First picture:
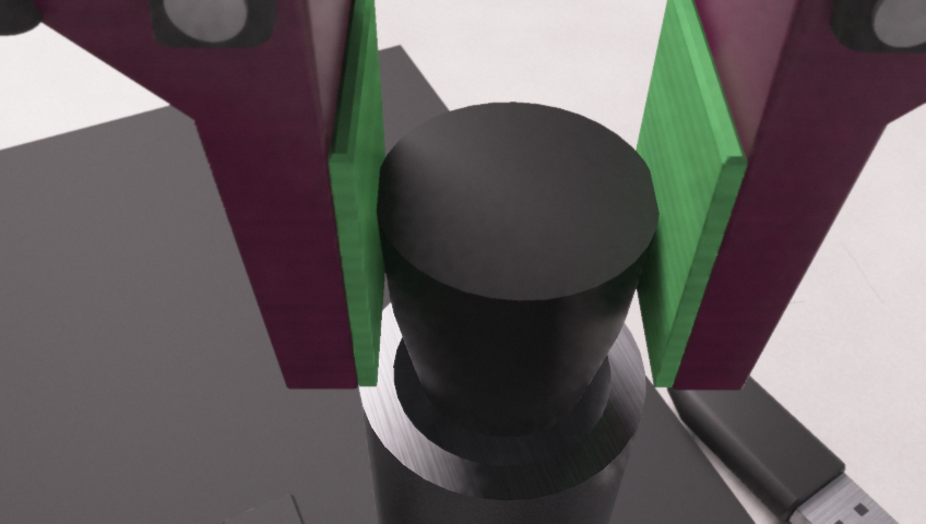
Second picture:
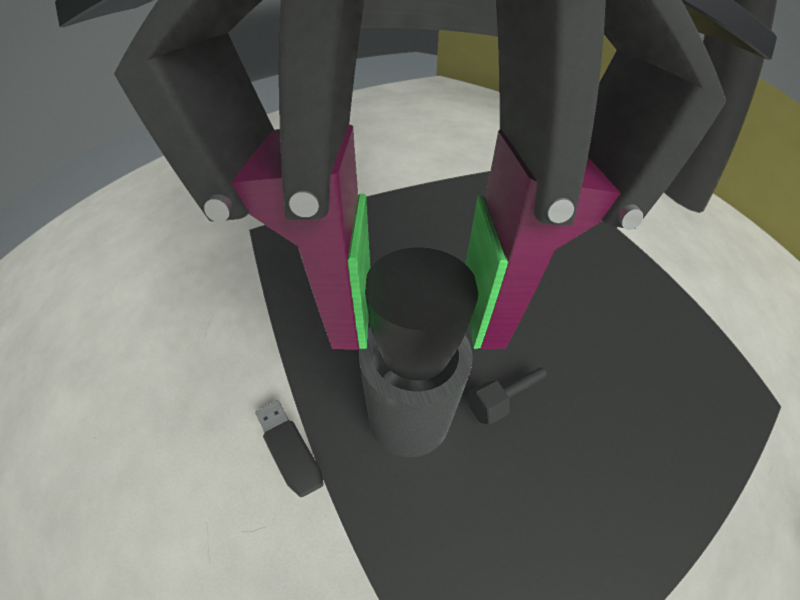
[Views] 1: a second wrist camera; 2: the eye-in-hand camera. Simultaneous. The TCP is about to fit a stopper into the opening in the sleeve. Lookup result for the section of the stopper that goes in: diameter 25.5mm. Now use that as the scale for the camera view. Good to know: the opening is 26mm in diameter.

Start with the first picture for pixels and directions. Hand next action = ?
It's lined up and straight, so slide it straight in.
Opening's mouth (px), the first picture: [502, 368]
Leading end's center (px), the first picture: [502, 362]
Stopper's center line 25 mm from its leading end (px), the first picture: [514, 213]
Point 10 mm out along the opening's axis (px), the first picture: [506, 316]
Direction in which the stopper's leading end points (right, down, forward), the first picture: [-0.01, 0.67, 0.75]
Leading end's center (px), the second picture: [416, 350]
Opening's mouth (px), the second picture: [416, 352]
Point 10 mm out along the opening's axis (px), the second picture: [417, 333]
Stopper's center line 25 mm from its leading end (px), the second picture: [421, 293]
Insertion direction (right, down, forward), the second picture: [-0.01, 0.67, 0.75]
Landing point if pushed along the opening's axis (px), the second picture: [415, 352]
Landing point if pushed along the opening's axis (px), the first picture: [502, 368]
